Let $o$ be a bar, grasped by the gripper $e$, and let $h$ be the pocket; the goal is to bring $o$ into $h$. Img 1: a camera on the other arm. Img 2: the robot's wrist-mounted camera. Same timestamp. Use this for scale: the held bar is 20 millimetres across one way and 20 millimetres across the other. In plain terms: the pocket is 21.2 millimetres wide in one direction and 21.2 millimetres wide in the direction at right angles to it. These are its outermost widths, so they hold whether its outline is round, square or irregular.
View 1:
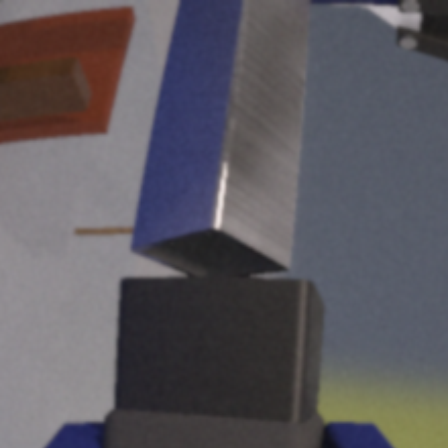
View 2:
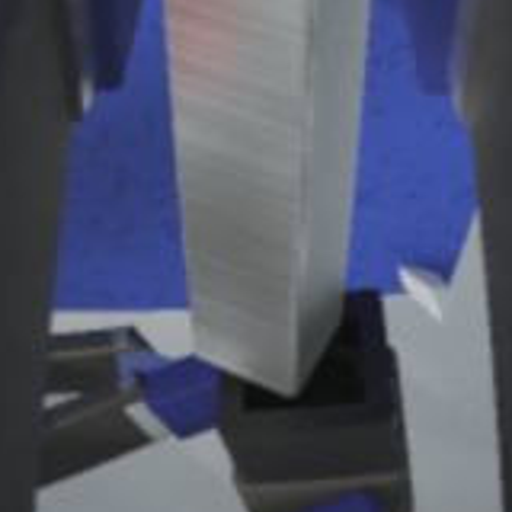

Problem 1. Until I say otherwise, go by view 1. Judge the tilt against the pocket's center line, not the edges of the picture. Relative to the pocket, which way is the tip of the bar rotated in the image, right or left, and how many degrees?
Left, 3 degrees
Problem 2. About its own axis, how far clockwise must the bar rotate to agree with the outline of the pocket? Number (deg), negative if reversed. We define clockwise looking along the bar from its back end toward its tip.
-27
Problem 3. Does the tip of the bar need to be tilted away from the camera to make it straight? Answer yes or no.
yes
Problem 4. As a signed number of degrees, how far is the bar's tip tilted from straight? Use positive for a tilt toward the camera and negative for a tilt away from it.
+9°
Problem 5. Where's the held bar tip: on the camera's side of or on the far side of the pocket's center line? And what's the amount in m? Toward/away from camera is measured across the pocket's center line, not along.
camera's side, 0.004 m
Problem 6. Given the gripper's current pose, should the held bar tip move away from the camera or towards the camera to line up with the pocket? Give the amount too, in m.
away, 0.004 m
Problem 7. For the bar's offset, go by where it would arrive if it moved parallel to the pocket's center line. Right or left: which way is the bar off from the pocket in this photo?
It's off to the left.
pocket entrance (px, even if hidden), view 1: (232, 291)
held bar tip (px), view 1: (210, 258)
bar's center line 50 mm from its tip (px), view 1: (239, 41)
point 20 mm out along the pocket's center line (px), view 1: (238, 184)
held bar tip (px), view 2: (268, 335)
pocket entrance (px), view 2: (303, 359)
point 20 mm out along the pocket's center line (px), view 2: (286, 296)
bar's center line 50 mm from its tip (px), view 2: (270, 140)
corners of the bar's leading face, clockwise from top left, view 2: (246, 278), (343, 316), (294, 398), (191, 353)
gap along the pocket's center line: 0.005 m
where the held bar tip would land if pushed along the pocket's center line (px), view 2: (273, 349)
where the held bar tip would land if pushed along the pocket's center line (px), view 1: (208, 286)
